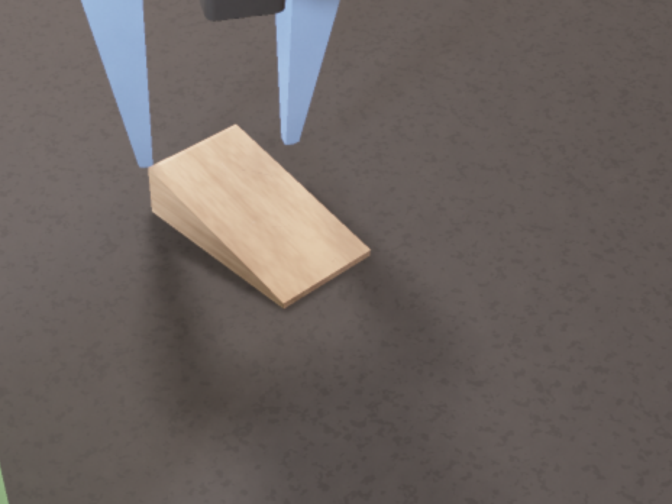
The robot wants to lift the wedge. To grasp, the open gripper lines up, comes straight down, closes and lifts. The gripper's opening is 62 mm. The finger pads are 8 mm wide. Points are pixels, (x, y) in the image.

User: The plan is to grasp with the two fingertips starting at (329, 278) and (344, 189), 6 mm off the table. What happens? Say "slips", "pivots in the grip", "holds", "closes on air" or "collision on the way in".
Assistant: slips
